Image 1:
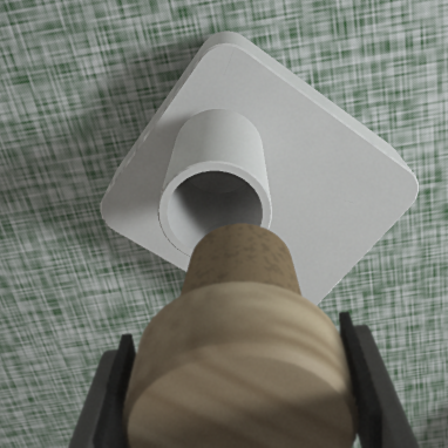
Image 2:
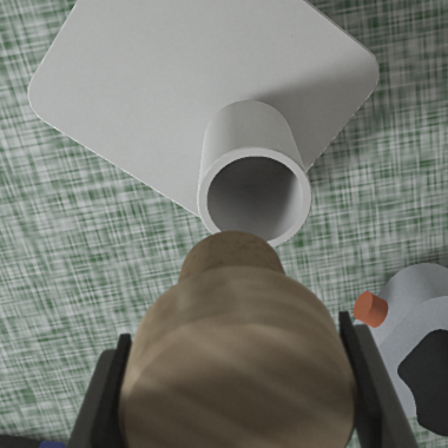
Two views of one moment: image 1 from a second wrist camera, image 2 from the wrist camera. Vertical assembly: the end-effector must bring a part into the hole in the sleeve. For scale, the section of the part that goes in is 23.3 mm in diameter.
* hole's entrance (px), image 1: [215, 214]
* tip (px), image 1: [241, 266]
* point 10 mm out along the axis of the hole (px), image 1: [213, 234]
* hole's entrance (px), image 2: [255, 201]
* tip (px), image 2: [232, 276]
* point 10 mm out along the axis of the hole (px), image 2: [257, 219]
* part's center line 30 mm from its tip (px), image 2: [238, 382]
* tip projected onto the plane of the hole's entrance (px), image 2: [230, 213]
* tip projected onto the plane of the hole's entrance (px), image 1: [239, 202]
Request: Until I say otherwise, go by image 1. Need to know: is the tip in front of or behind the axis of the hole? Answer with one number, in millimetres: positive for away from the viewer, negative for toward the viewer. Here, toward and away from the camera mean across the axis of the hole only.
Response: -3
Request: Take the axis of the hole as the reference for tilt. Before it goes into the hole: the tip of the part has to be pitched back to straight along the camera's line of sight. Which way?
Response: Away from the lens
